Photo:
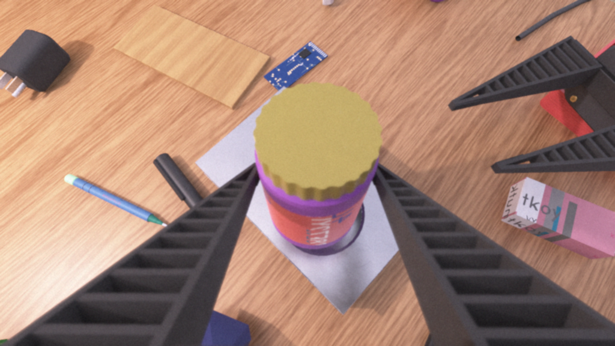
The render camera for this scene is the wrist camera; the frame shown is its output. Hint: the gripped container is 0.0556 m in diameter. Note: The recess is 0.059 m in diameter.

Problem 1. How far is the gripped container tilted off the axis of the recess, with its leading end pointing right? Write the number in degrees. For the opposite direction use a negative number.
-2.0
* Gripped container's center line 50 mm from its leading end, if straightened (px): (311, 181)
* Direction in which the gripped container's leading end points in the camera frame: [0.00, 0.47, 0.89]
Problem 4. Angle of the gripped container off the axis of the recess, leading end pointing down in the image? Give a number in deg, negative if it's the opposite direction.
6.4
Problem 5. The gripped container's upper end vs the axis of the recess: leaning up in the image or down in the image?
Up
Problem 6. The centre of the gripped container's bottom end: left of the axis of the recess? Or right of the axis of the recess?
Left
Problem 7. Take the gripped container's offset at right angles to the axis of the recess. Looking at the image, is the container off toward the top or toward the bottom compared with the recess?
It's off toward the bottom of the image.
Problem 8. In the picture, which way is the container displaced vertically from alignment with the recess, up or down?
Down
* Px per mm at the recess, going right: 1.4
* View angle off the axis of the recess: 14.2°
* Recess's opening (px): (321, 211)
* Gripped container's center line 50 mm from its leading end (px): (315, 170)
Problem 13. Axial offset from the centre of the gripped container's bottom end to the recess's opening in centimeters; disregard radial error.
Unclear from nearly end-on: about 1.20 to 3.70 cm. A side view would help.
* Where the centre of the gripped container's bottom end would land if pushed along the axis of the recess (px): (313, 216)
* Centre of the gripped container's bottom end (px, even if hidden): (312, 207)
